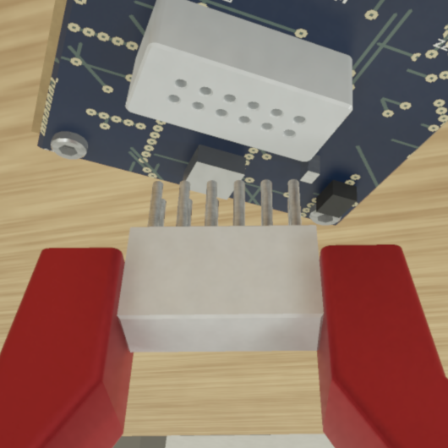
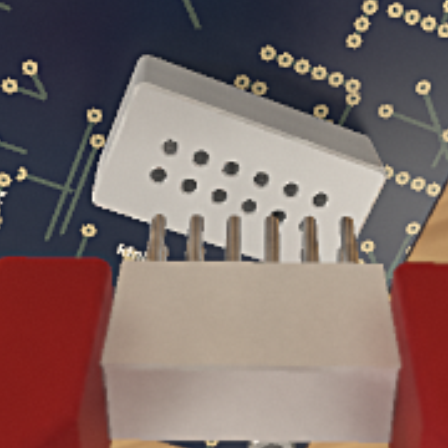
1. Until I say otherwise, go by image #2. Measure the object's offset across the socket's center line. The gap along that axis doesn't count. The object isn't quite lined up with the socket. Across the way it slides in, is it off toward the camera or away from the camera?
toward
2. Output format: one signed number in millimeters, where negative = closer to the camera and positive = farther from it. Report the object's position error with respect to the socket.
-1.2
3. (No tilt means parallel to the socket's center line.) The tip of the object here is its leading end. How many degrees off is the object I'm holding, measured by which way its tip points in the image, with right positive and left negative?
5°
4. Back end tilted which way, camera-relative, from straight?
Away from the camera.
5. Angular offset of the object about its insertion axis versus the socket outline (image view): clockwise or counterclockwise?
counterclockwise
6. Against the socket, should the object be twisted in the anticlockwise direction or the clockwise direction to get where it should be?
clockwise
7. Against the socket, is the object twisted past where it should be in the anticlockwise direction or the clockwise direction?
anticlockwise
